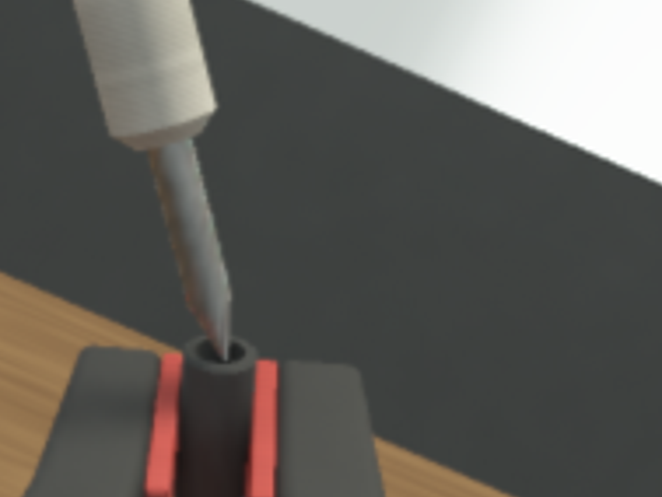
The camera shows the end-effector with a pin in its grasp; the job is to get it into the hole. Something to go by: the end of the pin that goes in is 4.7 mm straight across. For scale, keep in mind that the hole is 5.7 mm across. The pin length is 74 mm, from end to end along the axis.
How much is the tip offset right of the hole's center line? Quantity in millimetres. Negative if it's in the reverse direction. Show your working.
Tip at (224, 359), hole at (220, 350)
Gap along the axis ≈ 0.3 mm
Pushed straight in, it lands at (224, 361)
Its miss has a component of 5.4 px right
Scale that way ≈ 9.24 px/mm
Offset = 5.4 / 9.24 = 0.6 mm
Answer: 0.6

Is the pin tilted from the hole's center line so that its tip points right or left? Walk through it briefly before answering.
Tip at (224, 359)
30 mm back along its center line: (153, 85)
If it were straight, that would be at (246, 88)
The difference has a component of 94.9 px left
At about 10.15 px/mm, that's 94.9 / 10.15 = 9.3 mm
Its tail end leans asin(9.3 / 30) = 18° that way, so its tip points right
Answer: right

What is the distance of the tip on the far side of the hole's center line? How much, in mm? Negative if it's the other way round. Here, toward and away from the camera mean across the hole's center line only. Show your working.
Tip at (224, 359), hole at (220, 350)
Gap along the axis ≈ 0.3 mm
Pushed straight in, it lands at (224, 361)
Its miss has a component of 10.6 px towards the camera
Scale that way ≈ 4.5 px/mm
Offset = 10.6 / 4.5 = 2.4 mm
Answer: -2.4

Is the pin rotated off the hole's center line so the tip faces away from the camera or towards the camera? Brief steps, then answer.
If it were straight, the pin would be seen about 61° from end-on
It's seen about 72° from end-on
Its tail end leans 72 - 61 = 11° away from the camera, so its tip points towards the camera
Answer: towards
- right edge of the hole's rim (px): (246, 352)
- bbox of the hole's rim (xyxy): [194, 338, 245, 363]
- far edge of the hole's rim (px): (221, 338)
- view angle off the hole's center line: 61 deg
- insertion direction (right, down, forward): [-0.04, 0.87, 0.49]
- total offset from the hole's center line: 2.4 mm
